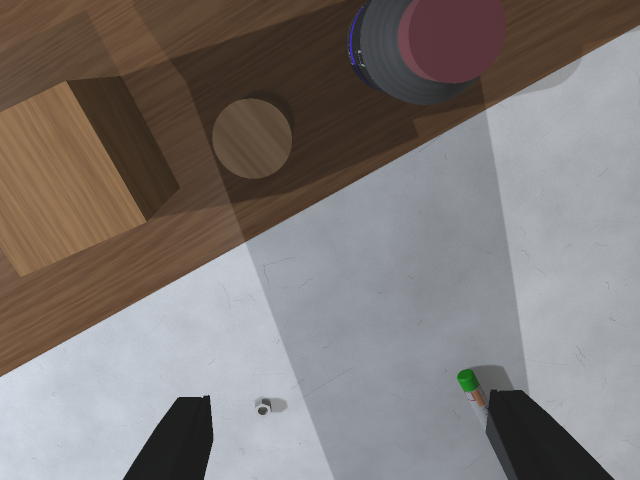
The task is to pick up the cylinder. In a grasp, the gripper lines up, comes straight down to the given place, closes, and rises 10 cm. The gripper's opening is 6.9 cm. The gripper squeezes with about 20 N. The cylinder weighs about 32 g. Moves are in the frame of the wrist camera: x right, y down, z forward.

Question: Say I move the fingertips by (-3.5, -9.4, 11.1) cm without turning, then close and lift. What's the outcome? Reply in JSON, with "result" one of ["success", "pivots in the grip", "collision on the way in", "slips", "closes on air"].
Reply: {"result": "success"}

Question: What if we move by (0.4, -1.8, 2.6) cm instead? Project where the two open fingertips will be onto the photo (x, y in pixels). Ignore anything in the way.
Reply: (242, 328) and (472, 324)

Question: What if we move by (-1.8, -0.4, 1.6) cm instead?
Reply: (161, 383) and (406, 378)

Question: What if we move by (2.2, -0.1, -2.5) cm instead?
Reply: (296, 453) and (635, 445)

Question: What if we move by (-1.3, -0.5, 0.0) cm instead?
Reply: (160, 397) and (436, 391)

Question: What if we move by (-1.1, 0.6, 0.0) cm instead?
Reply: (166, 442) and (442, 436)
